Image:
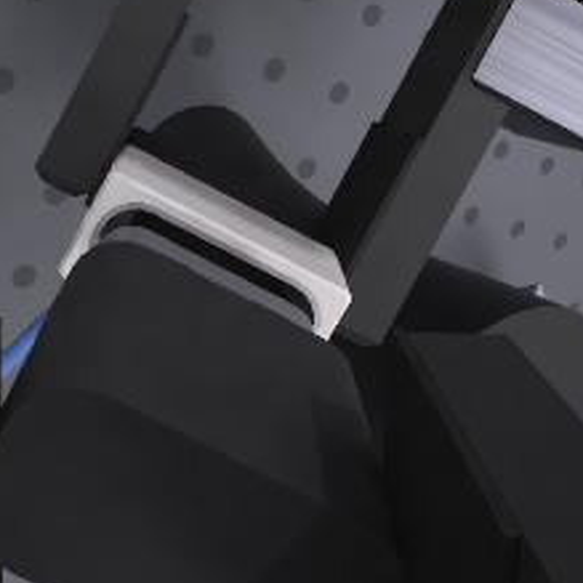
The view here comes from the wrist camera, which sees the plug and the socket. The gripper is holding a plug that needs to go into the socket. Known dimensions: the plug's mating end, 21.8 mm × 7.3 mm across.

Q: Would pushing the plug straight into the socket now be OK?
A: Yes. It's lined up and straight, so push it straight in.
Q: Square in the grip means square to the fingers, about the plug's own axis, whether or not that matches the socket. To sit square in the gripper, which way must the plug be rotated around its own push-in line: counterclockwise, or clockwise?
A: It must be rotated counterclockwise, by 27 degrees.
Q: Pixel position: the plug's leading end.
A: [203, 300]
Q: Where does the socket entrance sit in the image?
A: [204, 285]
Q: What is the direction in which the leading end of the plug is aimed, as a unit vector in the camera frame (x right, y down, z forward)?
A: [0.02, -0.17, 0.99]
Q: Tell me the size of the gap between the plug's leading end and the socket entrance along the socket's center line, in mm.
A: 4.0 mm
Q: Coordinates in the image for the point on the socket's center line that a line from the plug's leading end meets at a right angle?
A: [203, 300]
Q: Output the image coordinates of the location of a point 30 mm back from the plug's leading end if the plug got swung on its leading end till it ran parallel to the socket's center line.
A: [191, 483]
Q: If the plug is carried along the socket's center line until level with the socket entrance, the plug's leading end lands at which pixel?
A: [204, 285]
